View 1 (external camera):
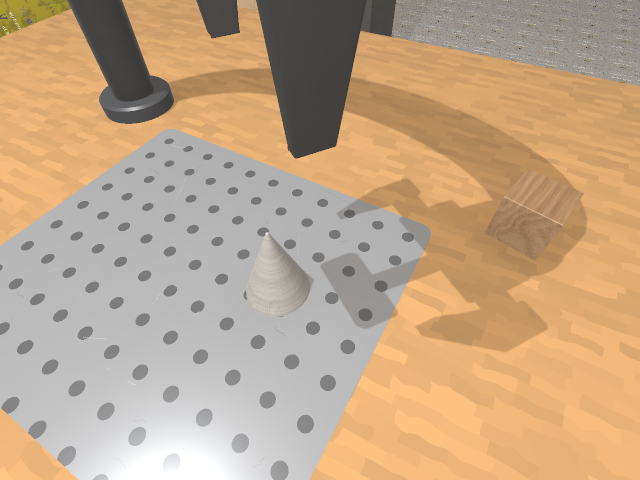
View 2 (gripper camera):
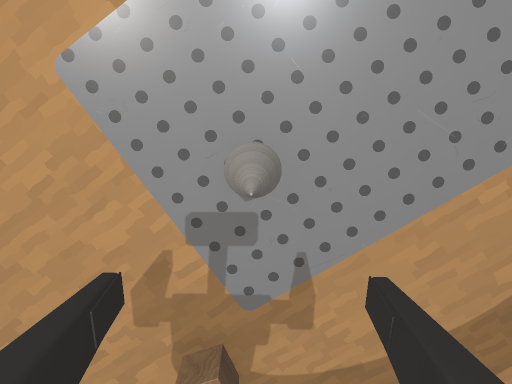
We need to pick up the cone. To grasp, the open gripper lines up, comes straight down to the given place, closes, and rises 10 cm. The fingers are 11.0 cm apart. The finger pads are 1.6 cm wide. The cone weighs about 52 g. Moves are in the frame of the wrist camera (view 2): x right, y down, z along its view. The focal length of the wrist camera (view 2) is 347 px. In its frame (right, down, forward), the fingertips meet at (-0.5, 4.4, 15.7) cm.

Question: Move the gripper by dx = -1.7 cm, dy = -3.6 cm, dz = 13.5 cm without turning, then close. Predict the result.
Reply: A finger catches its edge, and pushes it aside.
